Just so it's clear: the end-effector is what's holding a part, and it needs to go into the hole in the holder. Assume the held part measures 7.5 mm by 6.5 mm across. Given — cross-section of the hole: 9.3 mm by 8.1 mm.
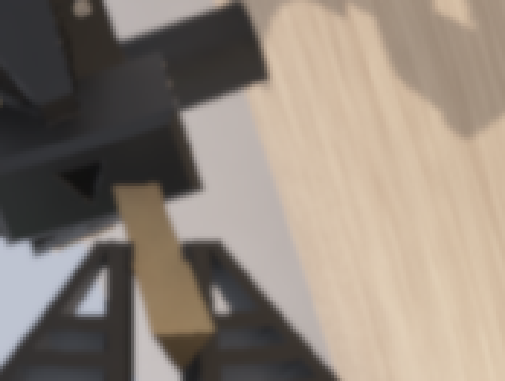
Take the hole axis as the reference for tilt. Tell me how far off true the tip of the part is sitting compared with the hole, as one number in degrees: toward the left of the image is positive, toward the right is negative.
5°

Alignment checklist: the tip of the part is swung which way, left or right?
left

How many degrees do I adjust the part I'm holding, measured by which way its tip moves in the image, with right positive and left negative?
5°

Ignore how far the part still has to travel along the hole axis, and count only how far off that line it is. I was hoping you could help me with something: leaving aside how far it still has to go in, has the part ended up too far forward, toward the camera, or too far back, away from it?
forward

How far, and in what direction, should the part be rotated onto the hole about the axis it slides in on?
20 degrees counterclockwise

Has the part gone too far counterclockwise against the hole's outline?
No

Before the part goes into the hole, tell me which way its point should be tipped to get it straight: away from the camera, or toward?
Toward

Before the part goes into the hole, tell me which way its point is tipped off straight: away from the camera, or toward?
Away

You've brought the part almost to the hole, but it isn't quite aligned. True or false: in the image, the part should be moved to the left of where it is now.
True

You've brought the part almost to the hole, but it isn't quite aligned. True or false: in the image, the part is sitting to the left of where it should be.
False

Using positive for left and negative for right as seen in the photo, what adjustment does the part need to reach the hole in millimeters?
+9.0 mm
